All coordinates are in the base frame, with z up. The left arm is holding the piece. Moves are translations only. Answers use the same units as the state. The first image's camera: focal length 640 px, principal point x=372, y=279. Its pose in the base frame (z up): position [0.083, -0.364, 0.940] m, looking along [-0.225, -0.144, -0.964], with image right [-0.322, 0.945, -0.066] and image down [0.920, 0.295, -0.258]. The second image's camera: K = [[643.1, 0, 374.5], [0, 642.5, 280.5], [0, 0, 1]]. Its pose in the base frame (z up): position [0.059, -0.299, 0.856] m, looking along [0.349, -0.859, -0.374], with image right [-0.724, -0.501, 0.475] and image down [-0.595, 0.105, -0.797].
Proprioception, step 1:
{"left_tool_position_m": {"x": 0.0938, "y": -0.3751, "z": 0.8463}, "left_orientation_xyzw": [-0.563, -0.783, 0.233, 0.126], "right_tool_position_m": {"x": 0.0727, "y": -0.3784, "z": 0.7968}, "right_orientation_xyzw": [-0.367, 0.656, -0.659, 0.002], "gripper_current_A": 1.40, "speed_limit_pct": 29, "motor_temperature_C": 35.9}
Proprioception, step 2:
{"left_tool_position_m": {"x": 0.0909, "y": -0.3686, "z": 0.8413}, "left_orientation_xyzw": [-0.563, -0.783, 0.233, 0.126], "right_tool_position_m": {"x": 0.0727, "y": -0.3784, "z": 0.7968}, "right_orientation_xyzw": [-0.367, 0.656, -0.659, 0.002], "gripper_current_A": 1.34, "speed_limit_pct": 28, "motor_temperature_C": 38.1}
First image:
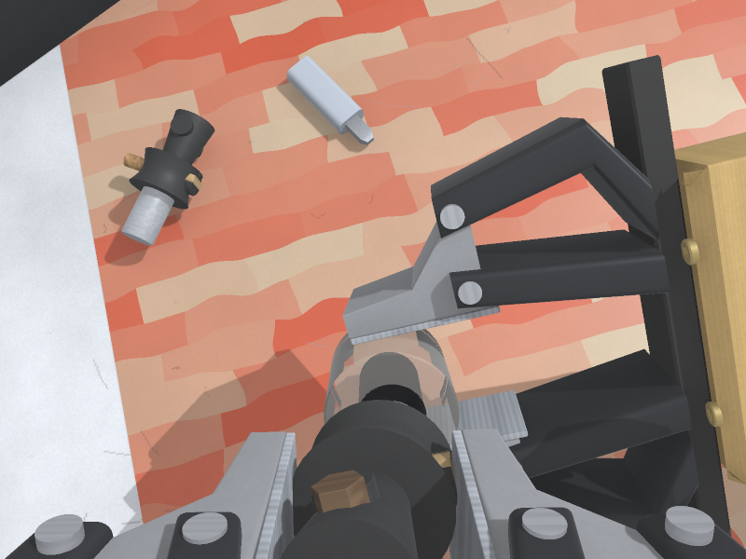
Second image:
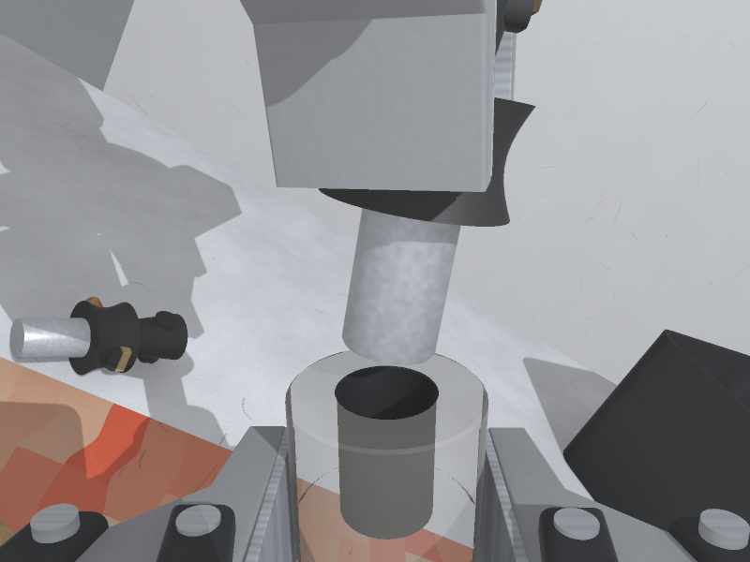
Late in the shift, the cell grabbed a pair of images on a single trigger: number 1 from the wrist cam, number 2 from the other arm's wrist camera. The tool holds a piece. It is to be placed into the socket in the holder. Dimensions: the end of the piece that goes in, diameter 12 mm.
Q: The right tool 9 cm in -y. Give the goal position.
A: {"x": 0.0727, "y": -0.4684, "z": 0.7968}
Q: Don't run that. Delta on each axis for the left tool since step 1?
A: {"x": -0.0029, "y": 0.0065, "z": -0.0050}
